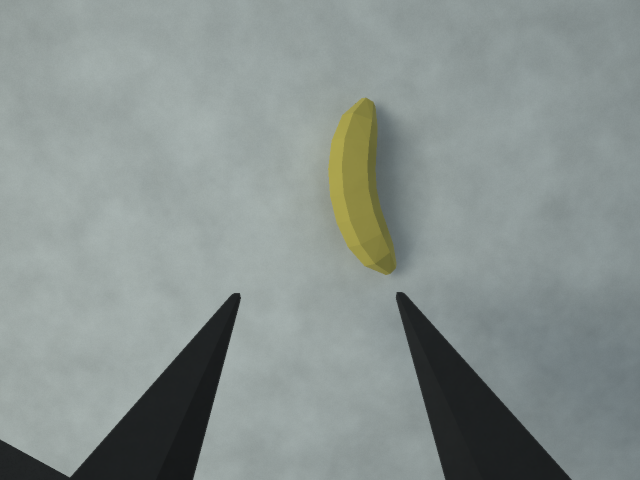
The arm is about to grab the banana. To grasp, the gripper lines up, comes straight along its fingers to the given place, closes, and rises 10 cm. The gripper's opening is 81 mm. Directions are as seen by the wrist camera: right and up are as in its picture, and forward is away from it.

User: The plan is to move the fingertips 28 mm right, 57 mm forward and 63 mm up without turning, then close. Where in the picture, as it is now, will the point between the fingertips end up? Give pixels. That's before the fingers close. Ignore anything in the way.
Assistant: (356, 192)

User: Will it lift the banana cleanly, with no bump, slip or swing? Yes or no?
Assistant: Yes

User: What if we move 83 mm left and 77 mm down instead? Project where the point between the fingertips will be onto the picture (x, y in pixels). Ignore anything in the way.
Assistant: (158, 442)

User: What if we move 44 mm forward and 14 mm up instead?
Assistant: (318, 262)

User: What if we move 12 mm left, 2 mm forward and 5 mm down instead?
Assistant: (296, 303)

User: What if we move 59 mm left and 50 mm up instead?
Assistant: (205, 199)

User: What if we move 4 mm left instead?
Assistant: (310, 295)

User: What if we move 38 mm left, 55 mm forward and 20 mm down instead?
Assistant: (265, 307)

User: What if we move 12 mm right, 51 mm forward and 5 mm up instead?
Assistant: (335, 273)

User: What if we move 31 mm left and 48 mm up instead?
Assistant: (258, 202)
